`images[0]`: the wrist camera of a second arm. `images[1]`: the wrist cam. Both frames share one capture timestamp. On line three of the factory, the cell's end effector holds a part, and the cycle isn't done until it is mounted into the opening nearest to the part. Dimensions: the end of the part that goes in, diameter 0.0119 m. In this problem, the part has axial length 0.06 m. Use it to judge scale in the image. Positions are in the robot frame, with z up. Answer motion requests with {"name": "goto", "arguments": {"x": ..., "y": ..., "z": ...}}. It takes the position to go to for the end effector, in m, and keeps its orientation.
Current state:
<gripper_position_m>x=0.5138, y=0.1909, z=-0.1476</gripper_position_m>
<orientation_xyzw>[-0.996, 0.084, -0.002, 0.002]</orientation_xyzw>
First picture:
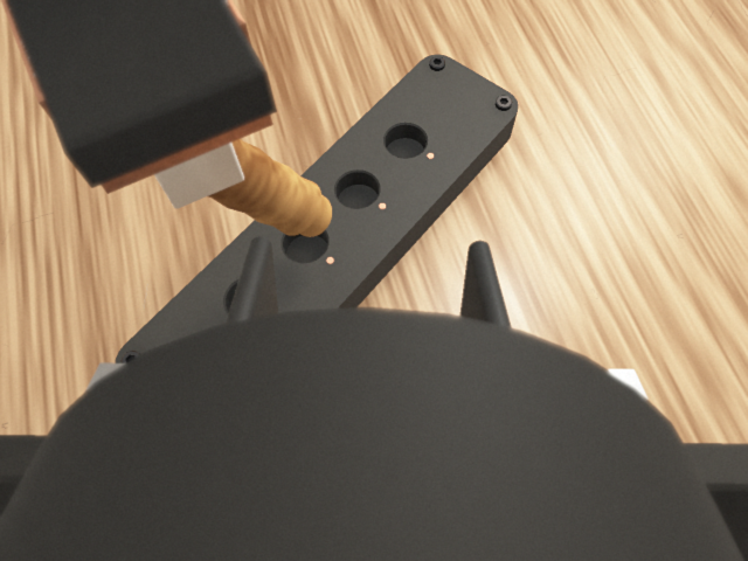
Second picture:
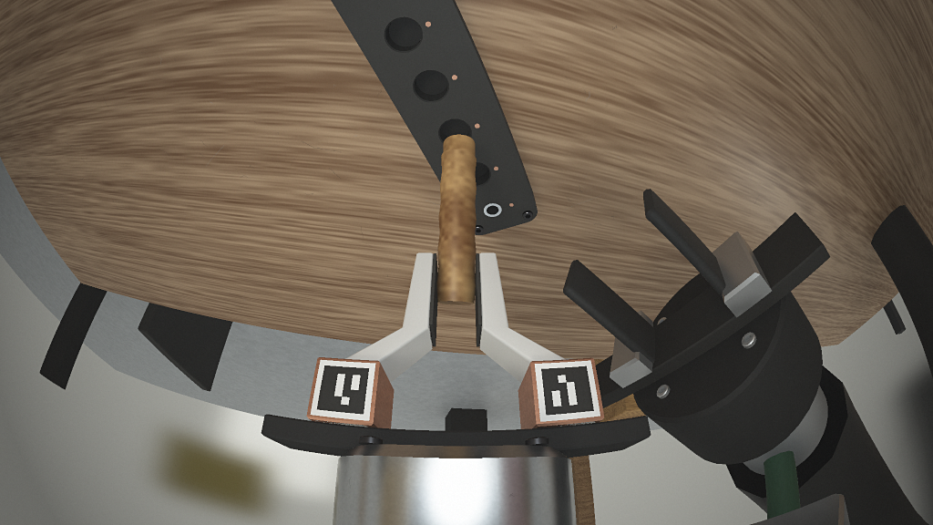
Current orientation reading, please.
[-0.996, 0.084, -0.002, 0.002]
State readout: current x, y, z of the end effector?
x=0.5138, y=0.1909, z=-0.1476
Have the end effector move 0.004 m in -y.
{"name": "goto", "arguments": {"x": 0.5138, "y": 0.1869, "z": -0.1476}}
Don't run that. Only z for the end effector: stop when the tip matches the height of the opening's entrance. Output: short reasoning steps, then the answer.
Now at x=0.5138, y=0.1909, z=-0.1476
Move by x=0.0000, y=0.0000, z=-0.0139
x: 0.5138 + 0.0000 = 0.5138
y: 0.1909 + 0.0000 = 0.1909
z: -0.1476 - 0.0139 = -0.1615
Answer: {"name": "goto", "arguments": {"x": 0.5138, "y": 0.1909, "z": -0.1615}}
